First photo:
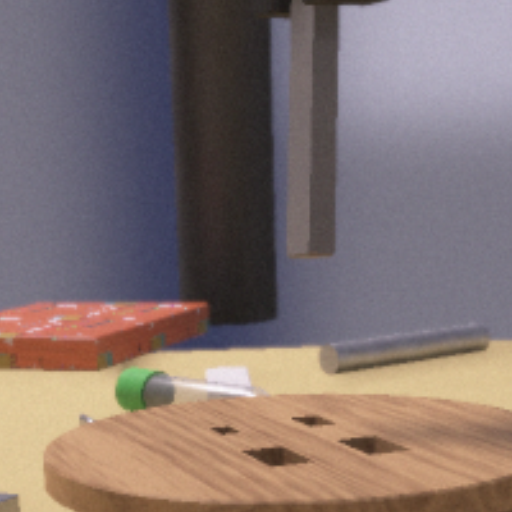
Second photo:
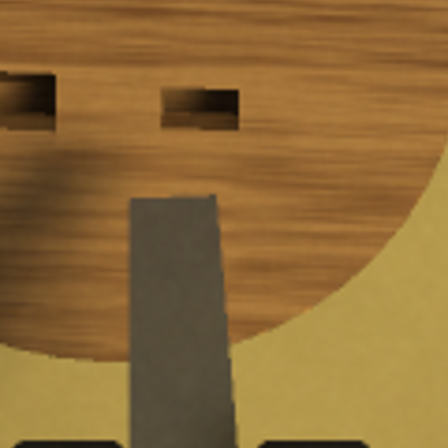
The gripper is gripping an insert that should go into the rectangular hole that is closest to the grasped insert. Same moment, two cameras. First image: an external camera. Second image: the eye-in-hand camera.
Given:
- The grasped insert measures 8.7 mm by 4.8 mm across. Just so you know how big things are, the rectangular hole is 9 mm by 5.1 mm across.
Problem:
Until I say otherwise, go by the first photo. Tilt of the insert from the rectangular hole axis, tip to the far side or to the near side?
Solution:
Near side
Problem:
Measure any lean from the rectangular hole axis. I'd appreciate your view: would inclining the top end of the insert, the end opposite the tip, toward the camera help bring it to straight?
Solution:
Yes
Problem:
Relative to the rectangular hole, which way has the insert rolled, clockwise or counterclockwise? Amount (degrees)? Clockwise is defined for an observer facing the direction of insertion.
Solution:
Counterclockwise, 3 degrees
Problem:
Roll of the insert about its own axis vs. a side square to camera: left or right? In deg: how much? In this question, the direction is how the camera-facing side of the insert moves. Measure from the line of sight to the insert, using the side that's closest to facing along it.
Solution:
Right, 26 degrees
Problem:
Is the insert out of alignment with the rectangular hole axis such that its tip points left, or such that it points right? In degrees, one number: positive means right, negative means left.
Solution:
-3
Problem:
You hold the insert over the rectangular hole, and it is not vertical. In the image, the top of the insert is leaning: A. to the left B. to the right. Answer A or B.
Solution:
B
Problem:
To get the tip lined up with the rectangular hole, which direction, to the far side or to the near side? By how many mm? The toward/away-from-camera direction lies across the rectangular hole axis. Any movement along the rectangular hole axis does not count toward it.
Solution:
Far side, 0.6 mm
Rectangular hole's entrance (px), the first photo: (313, 421)
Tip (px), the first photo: (310, 257)
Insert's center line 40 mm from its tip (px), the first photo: (314, 21)
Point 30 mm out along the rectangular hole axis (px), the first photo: (308, 247)
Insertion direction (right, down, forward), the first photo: [0.03, 0.99, 0.13]
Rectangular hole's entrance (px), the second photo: (199, 109)
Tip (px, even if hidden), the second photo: (173, 215)
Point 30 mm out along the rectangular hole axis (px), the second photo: (178, 222)
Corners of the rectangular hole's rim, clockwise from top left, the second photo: (160, 86), (239, 90), (238, 131), (160, 128)
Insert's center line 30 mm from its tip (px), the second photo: (181, 397)
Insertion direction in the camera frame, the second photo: [0.00, -0.44, 0.90]
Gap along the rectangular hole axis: 28.4 mm
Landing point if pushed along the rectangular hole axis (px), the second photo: (194, 108)
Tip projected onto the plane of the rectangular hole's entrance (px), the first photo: (314, 421)
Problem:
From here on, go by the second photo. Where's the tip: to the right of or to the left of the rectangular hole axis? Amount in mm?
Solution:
Left, 0.6 mm
